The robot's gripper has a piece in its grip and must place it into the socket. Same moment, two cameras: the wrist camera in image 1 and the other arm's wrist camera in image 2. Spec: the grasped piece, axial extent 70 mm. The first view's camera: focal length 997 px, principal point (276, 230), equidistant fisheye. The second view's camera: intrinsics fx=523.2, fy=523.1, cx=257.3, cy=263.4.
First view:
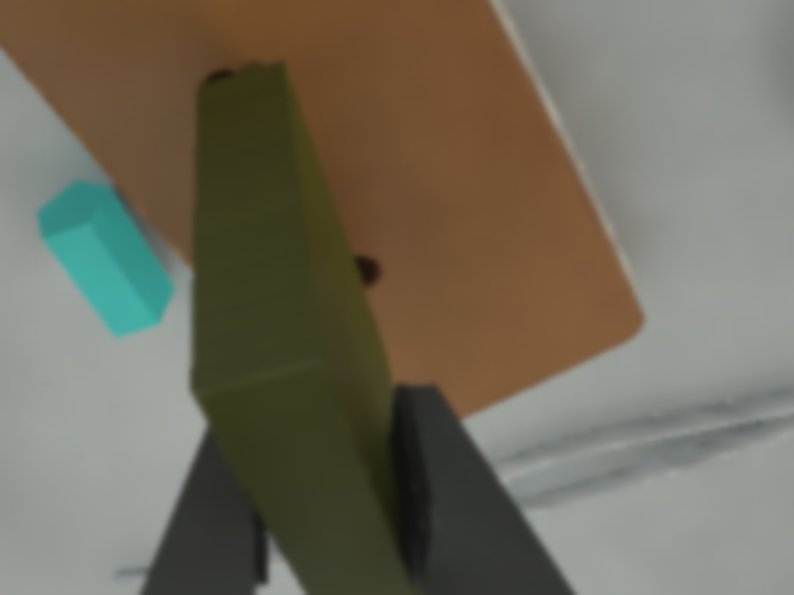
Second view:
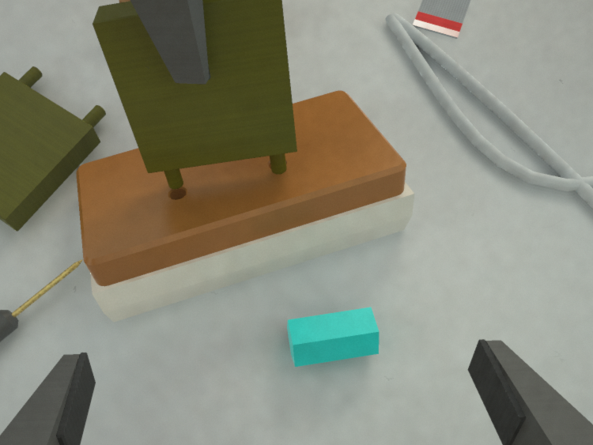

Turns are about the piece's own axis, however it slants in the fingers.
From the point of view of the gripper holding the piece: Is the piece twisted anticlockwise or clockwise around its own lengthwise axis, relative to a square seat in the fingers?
Anticlockwise

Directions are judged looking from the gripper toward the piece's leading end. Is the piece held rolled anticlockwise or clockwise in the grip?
Anticlockwise

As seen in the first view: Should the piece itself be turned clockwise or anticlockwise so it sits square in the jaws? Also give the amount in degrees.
Clockwise, 18 degrees

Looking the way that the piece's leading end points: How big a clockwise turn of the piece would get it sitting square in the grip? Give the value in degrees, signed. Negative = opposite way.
18
